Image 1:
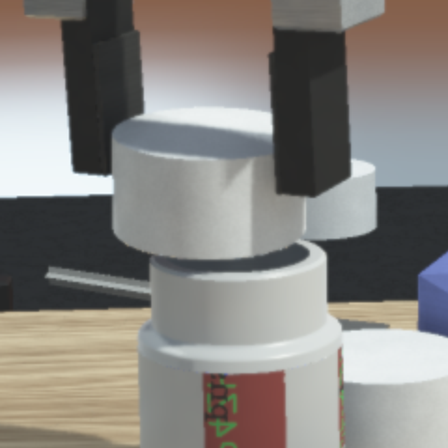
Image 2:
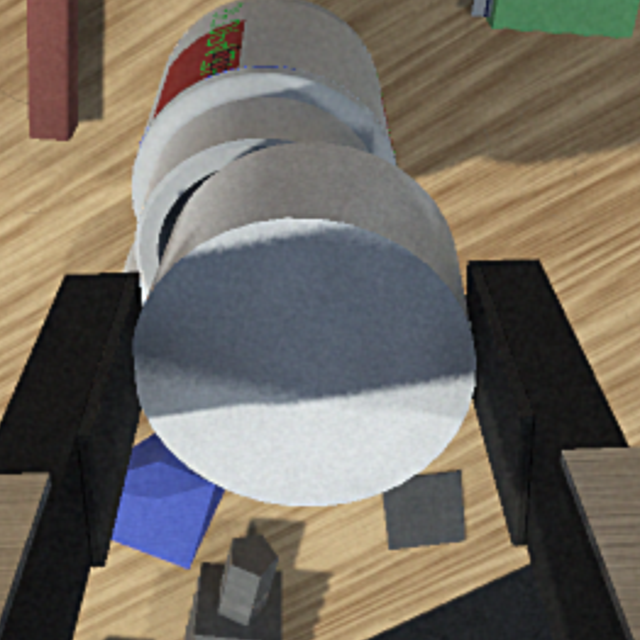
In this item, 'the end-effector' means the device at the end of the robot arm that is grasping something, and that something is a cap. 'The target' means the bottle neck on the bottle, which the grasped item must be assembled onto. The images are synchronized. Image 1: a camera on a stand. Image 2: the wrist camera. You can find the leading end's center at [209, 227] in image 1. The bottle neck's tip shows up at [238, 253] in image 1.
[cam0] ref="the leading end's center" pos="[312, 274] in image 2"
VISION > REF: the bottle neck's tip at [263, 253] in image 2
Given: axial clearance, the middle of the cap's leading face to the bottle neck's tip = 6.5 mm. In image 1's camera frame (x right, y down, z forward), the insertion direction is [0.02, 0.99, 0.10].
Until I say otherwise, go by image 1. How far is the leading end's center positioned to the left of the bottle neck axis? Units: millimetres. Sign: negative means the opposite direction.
+7.7
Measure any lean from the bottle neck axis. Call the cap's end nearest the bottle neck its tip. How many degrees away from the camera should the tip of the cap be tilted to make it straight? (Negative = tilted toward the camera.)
-5°
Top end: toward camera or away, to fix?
away
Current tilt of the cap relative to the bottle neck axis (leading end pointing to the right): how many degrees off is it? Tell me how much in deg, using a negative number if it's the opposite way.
-2
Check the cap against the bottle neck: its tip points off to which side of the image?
Left
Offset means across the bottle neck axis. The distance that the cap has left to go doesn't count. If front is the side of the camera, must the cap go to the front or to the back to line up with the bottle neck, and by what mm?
To the front, 5.0 mm.
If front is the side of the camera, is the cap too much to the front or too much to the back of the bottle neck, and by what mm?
Too much to the back, 5.0 mm.
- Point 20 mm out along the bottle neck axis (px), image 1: [236, 182]
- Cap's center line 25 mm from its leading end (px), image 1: [209, 140]
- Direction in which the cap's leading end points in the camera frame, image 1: [-0.01, 0.98, 0.19]
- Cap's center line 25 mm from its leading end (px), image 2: [304, 361]
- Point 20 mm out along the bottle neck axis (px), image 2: [259, 322]
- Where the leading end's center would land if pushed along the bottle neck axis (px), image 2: [311, 253]
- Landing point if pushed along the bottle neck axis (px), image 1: [210, 250]
